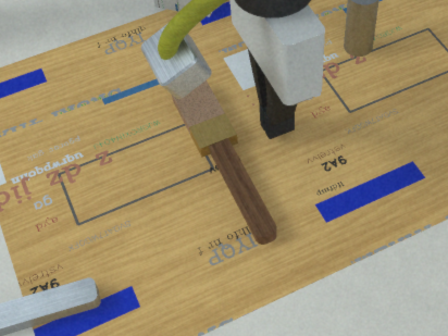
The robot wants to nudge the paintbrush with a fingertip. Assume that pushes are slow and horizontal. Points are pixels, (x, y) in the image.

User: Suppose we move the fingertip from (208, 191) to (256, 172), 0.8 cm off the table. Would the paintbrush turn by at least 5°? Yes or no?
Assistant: Yes

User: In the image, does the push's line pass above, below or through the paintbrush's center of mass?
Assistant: Below it

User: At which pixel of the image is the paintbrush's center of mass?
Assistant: (220, 148)

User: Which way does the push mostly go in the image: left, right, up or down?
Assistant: right
